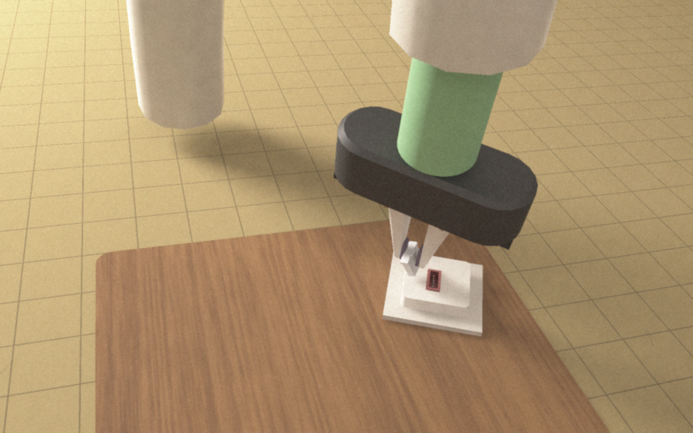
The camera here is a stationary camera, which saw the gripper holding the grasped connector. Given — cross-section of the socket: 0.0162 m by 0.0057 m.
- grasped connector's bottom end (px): (415, 266)
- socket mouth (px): (433, 279)
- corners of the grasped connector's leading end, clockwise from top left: (416, 257), (423, 258), (415, 276), (408, 275)
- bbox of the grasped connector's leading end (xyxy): [408, 257, 423, 276]
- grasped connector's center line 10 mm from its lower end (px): (411, 257)
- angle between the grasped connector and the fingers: 26°
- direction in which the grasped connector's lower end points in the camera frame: [0.37, 0.65, 0.67]
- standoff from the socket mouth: 0.41 cm
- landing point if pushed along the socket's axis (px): (415, 271)
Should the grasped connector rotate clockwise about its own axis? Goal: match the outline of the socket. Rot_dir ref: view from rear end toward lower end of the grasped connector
no
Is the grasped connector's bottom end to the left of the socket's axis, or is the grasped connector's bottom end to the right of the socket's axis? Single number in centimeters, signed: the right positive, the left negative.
-1.30
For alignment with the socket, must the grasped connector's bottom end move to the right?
yes
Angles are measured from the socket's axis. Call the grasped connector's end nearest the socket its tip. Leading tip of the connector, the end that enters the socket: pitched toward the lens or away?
Away
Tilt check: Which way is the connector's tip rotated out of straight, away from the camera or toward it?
The tip is rotated 15° away from the camera.
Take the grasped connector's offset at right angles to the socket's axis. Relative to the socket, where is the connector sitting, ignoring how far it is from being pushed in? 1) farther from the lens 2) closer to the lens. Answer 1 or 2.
1
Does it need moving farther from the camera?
No.
